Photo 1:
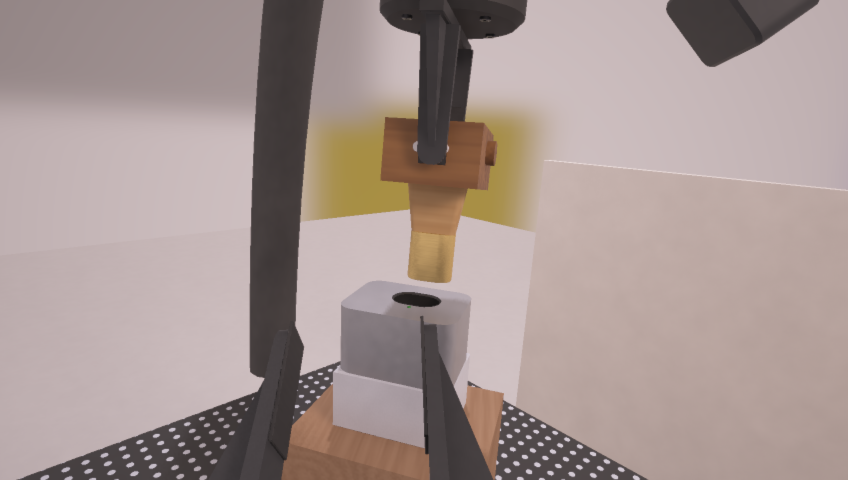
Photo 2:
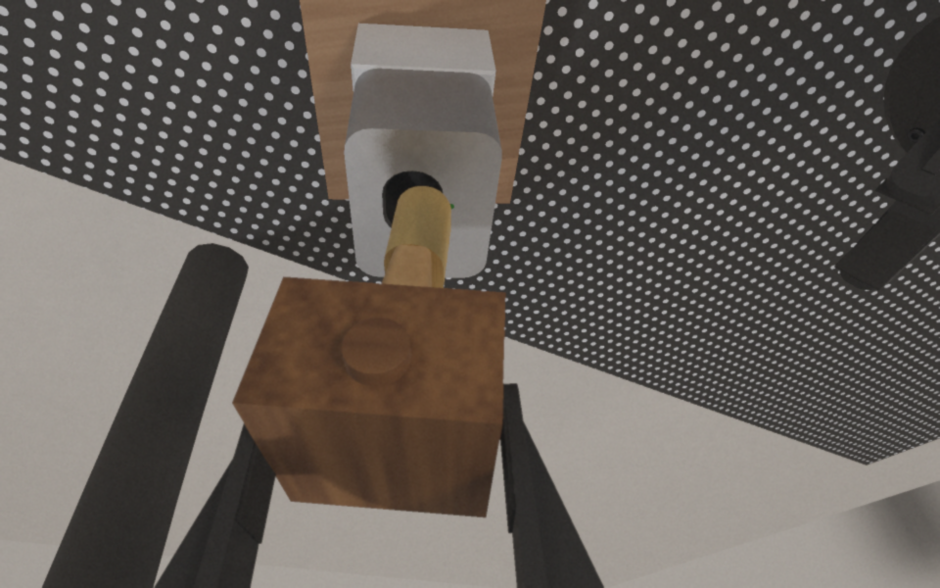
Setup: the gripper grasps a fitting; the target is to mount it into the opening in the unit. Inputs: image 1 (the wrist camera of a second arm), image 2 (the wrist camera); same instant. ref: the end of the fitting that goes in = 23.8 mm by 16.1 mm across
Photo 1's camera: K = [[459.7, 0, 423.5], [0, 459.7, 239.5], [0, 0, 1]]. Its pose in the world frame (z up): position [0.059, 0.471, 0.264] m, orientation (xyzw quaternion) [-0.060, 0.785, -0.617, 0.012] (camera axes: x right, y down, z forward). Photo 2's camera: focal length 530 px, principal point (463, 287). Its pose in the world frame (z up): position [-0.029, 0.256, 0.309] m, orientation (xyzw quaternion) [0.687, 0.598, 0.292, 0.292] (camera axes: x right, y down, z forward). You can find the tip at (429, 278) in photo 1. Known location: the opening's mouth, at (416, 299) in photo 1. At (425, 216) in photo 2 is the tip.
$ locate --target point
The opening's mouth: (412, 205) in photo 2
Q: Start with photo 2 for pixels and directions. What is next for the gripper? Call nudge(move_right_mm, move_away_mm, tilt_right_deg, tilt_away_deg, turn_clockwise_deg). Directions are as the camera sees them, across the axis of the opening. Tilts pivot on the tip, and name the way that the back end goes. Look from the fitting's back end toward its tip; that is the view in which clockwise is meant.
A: nudge(-3.9, 7.6, 7, 0, 3)
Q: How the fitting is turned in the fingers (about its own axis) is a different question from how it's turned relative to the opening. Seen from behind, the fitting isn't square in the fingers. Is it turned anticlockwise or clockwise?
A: clockwise
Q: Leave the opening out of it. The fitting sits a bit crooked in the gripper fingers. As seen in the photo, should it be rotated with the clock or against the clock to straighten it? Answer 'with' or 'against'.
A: against
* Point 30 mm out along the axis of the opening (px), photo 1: (419, 246)
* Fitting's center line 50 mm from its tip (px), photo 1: (438, 184)
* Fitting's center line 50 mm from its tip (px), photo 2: (400, 351)
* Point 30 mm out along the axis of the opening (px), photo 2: (411, 271)
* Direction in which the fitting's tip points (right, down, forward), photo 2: [0.07, -0.74, 0.66]
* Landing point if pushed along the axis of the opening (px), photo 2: (424, 187)
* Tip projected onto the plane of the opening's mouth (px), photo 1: (427, 303)
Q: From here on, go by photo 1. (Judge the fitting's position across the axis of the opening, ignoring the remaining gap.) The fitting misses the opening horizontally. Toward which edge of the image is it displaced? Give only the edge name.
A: right
